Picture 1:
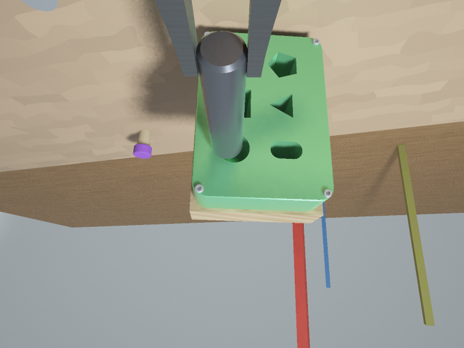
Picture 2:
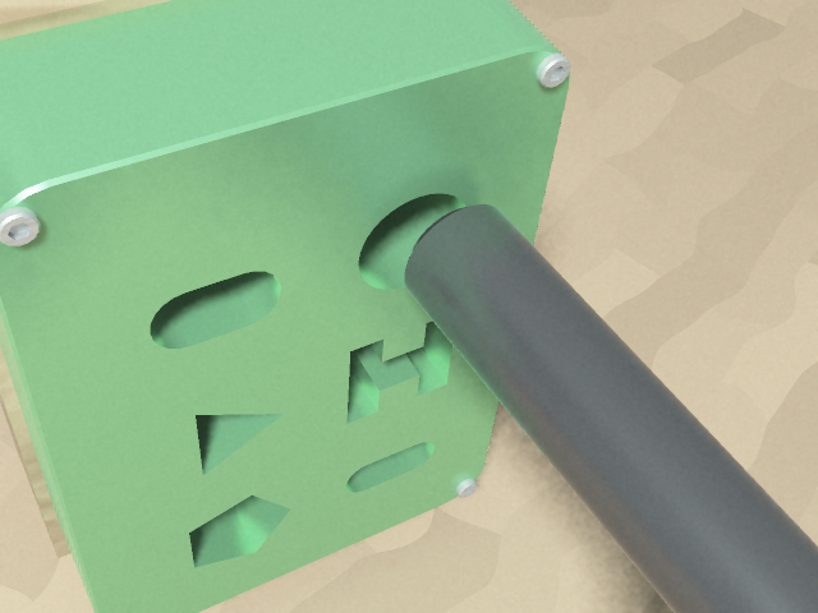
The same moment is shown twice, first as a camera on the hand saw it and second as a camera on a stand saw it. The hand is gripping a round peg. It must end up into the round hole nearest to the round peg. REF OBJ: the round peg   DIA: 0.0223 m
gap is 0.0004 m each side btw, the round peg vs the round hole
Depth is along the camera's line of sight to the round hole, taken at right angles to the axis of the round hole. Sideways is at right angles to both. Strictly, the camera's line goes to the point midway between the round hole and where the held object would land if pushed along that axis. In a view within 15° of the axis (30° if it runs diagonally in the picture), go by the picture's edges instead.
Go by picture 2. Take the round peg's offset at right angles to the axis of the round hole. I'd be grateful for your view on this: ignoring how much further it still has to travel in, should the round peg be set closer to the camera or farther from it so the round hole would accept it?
closer
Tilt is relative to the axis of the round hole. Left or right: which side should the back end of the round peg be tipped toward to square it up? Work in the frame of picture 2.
Left
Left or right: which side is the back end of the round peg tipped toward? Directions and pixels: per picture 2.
Right
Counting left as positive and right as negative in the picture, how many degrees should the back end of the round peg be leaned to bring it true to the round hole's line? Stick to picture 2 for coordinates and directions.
3°
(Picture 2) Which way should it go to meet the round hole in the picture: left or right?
Left
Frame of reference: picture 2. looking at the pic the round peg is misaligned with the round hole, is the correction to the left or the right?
to the left
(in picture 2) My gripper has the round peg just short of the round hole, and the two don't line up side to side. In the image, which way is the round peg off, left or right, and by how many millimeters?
Right, 5 mm
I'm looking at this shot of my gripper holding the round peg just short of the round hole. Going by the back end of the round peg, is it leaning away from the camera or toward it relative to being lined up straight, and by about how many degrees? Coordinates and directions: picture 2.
Away from the camera, 2°
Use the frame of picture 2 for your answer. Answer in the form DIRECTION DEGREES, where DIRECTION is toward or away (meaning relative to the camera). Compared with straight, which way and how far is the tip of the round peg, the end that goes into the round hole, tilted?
toward 2
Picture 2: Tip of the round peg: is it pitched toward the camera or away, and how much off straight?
Toward, 2°
